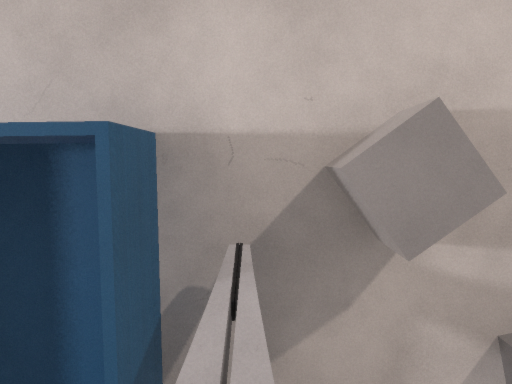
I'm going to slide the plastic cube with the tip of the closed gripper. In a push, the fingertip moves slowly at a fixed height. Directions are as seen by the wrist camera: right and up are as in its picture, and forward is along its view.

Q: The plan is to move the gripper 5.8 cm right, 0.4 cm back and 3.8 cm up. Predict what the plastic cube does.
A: It slides, and turns clockwise by about 30° (seen from above).
